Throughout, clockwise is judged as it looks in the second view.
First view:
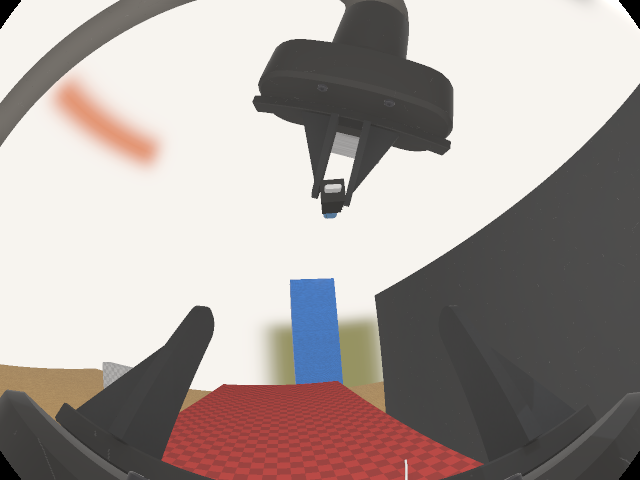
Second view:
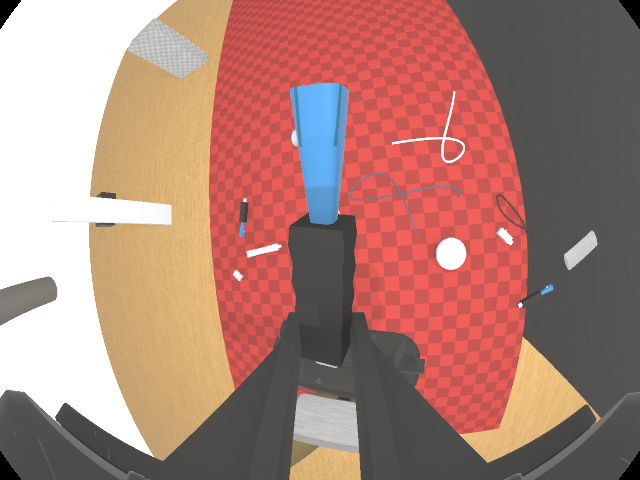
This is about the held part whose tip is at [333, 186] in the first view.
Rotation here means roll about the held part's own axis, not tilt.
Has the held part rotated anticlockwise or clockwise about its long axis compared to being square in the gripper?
Clockwise
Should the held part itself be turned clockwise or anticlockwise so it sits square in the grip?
Anticlockwise
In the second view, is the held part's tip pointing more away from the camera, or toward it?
Away
